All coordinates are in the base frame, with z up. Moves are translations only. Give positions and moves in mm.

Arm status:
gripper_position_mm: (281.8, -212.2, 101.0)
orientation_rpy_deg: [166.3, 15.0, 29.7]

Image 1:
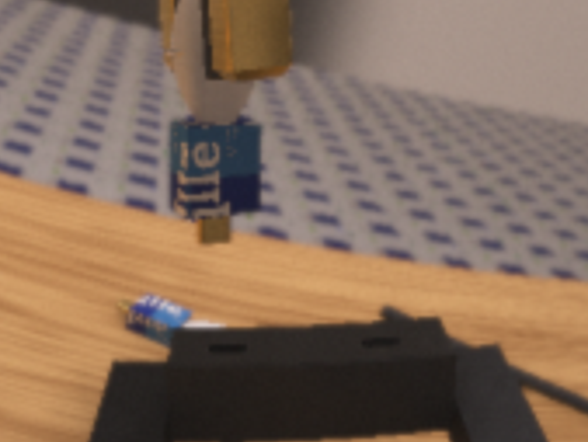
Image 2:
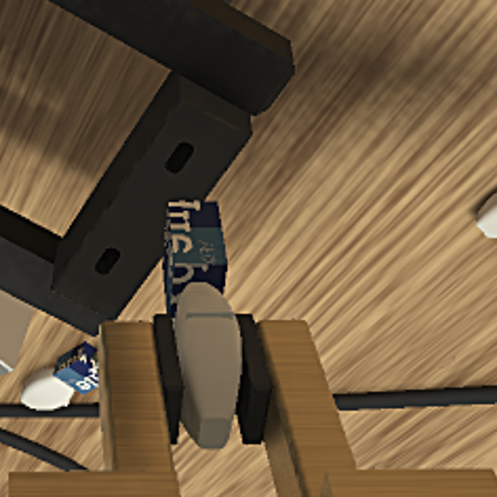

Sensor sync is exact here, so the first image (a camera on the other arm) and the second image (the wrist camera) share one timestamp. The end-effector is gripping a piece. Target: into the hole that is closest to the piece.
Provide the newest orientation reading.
[166.3, 15.0, 29.7]
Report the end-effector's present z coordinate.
101.0 mm
